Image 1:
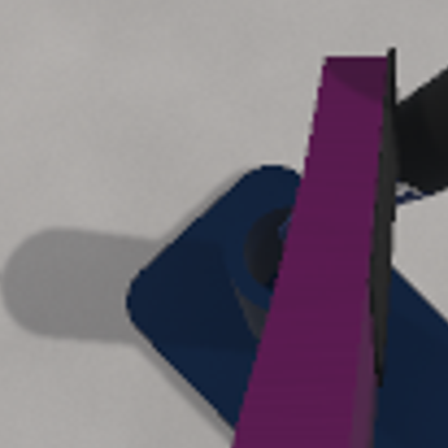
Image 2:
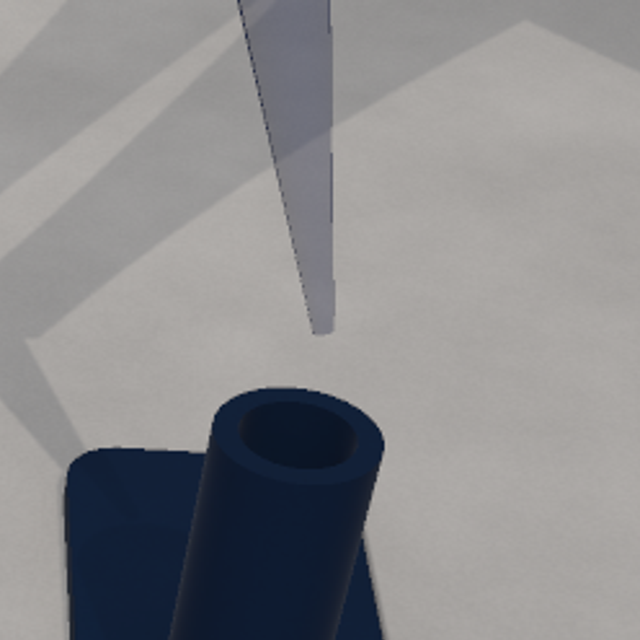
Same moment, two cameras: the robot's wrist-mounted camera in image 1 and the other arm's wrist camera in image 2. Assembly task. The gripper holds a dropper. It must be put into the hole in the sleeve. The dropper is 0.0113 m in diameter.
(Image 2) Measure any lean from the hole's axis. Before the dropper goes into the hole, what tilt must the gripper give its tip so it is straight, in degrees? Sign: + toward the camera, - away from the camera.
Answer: -11°
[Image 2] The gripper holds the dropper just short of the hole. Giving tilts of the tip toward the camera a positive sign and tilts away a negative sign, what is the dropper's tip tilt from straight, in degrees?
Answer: +11°
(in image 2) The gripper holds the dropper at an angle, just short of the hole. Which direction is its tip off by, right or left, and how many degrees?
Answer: Right, 18 degrees
